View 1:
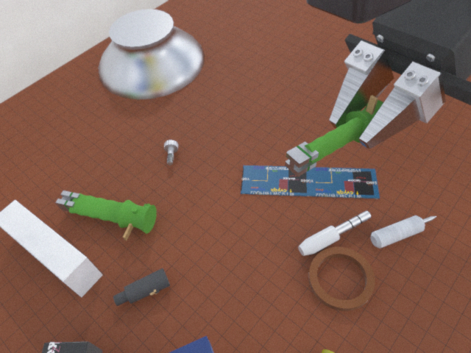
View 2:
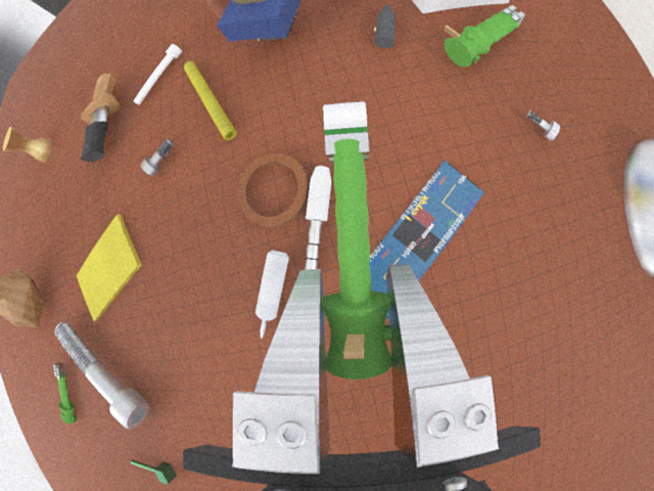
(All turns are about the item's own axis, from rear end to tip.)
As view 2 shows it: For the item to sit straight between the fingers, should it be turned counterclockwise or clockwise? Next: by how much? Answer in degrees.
clockwise, 5°
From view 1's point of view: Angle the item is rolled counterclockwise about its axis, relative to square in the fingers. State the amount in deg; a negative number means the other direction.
-5
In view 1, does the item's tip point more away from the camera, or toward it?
toward
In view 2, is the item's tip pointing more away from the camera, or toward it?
away
